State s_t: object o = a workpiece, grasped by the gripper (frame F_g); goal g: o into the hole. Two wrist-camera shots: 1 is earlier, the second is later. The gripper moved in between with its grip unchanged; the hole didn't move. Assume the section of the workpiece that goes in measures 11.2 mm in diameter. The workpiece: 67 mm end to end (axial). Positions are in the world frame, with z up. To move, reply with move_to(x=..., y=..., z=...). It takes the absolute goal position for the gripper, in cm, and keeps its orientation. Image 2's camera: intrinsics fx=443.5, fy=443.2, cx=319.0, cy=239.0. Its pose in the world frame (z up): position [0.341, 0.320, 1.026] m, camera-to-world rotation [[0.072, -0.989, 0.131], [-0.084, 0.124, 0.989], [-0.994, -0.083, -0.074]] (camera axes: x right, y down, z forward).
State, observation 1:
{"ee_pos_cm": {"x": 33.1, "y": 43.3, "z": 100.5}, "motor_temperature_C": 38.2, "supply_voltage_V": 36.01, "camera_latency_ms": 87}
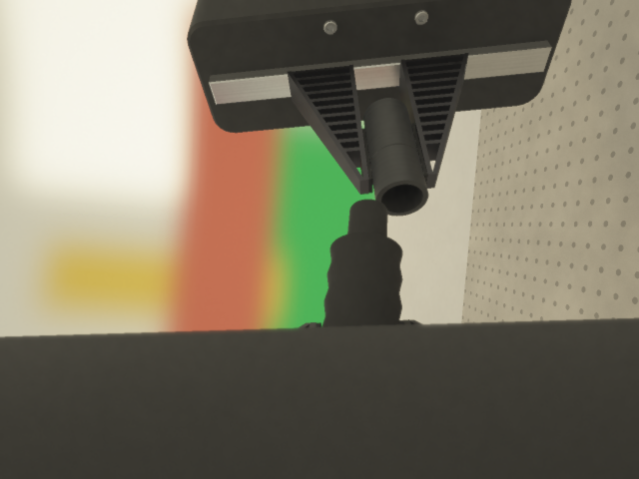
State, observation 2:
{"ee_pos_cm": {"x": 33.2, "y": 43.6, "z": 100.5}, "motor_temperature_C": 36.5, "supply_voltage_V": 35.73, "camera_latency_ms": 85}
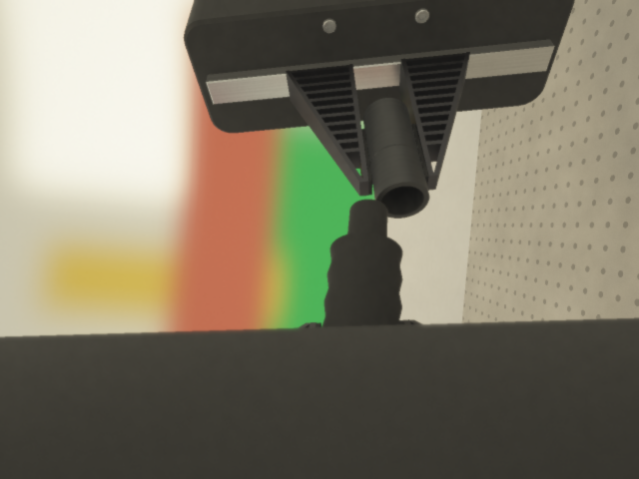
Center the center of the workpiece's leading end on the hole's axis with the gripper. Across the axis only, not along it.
move_to(x=33.4, y=43.4, z=99.5)
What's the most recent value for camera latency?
85 ms
